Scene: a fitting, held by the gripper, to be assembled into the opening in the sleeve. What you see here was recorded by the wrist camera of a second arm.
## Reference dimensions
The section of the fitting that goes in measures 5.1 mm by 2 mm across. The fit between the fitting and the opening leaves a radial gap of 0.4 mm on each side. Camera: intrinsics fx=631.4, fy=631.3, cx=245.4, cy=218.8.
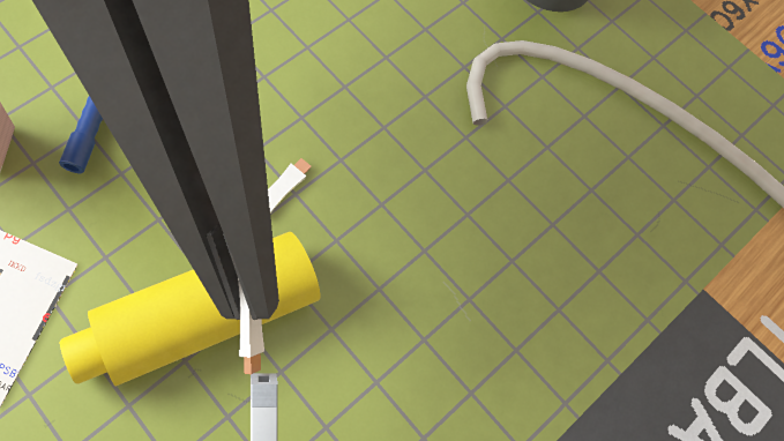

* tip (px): [252, 371]
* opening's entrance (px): [263, 378]
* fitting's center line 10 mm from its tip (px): [251, 333]
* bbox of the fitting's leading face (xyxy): [244, 369, 261, 374]
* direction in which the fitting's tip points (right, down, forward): [0.03, 1.00, 0.01]
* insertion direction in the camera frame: [0.00, 1.00, 0.04]
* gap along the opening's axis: 1.5 mm
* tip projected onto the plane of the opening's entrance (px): [252, 377]

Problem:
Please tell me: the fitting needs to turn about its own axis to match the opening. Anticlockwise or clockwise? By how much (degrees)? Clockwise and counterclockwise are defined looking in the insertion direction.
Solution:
Unclear from this view: somewhere between 21° anticlockwise and 49° anticlockwise. I'd look again from closer, or from another side.

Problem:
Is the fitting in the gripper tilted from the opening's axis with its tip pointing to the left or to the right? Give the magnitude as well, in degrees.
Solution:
right, 2°

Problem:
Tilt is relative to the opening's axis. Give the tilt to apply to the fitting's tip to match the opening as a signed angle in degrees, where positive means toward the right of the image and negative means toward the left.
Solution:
-2°

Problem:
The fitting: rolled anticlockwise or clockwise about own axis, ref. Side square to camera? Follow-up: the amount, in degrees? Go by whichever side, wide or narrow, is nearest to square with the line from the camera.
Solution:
Hard to tell from this view: somewhere between 44° clockwise and 16° clockwise. A closer look or another angle would help.

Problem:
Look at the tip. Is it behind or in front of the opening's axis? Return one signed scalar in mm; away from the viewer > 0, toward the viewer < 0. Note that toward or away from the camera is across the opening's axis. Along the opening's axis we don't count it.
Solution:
1.0

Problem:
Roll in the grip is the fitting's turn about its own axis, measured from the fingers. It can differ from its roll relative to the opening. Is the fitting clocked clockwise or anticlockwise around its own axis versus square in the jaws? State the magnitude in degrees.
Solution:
Unclear from this view: probably between 21° clockwise and 7° anticlockwise. I'd look again from closer, or from another side.
